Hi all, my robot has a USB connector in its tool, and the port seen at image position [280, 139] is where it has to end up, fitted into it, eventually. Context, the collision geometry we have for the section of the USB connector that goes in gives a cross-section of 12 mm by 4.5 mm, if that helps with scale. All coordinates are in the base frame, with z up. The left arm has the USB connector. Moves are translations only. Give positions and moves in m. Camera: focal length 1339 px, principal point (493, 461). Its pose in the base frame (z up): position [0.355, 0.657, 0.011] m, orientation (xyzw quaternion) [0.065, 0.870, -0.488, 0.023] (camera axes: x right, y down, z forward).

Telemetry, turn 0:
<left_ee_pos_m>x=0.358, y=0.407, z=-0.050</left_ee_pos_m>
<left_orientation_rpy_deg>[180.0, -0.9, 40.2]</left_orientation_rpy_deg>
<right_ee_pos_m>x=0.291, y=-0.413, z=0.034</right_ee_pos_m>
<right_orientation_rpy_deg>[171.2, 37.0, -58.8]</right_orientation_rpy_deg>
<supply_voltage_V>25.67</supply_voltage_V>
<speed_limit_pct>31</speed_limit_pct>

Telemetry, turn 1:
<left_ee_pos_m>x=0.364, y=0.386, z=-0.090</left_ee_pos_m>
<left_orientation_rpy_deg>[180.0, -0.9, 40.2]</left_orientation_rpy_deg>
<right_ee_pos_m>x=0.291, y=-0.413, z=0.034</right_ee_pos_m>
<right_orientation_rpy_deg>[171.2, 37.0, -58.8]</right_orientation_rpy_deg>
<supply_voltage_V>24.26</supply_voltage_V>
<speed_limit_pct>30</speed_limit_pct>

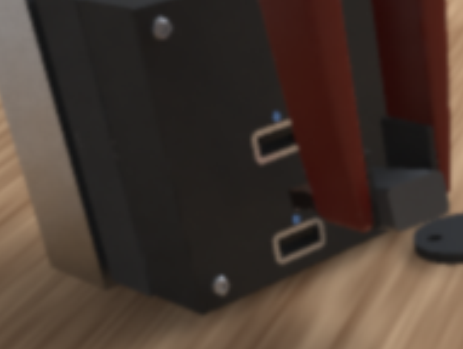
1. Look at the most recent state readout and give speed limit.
30%
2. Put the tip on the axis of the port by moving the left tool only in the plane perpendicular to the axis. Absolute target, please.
x=0.364, y=0.386, z=-0.079
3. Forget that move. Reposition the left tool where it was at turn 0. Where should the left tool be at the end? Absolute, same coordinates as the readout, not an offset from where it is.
x=0.358, y=0.407, z=-0.050
